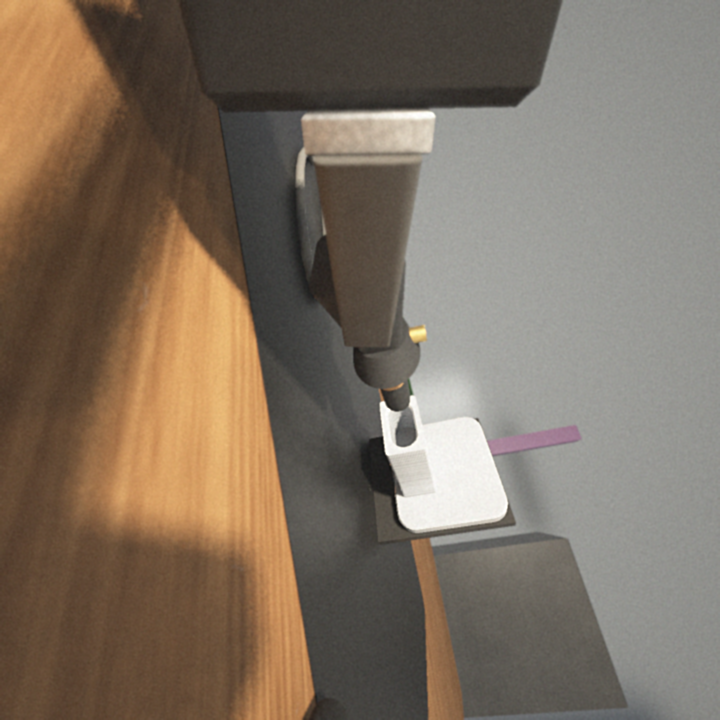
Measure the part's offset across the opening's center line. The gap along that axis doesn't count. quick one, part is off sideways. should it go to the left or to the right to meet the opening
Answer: to the left
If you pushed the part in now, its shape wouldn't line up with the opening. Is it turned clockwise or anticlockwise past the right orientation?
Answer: It's turned clockwise past it.
